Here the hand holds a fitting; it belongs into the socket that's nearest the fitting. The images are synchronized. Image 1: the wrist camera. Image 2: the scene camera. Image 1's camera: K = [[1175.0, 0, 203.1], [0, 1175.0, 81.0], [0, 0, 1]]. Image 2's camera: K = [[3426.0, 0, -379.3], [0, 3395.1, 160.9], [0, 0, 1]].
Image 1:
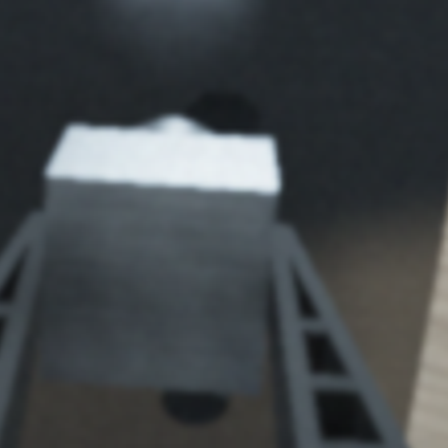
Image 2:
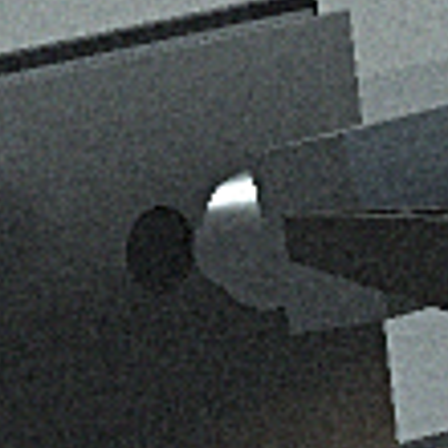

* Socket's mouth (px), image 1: (222, 125)
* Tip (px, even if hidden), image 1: (173, 168)
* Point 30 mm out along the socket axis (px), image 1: (225, 199)
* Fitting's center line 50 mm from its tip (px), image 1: (157, 274)
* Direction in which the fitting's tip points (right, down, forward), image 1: [0.02, -0.21, 0.98]
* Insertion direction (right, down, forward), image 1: [0.00, -0.40, 0.92]
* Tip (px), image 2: (224, 246)
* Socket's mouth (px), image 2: (161, 250)
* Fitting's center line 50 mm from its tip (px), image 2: (423, 208)
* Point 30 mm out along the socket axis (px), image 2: (279, 262)
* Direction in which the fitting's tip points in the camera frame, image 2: [-0.44, 0.14, 0.89]
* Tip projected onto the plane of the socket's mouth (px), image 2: (115, 235)
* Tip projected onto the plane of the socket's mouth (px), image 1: (176, 102)
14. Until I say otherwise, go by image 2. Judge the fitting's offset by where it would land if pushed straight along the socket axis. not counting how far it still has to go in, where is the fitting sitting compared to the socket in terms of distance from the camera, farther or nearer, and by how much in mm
nearer, 10.2 mm
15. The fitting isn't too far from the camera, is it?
No, it isn't.
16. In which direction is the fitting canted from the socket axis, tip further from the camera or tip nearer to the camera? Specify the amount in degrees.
Further, 5°
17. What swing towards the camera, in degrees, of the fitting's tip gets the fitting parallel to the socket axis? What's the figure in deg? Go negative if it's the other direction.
5
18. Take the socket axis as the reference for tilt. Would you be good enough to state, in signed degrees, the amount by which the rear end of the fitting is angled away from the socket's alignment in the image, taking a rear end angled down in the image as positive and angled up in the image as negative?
-10°
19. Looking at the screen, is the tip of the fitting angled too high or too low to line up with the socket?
Too low
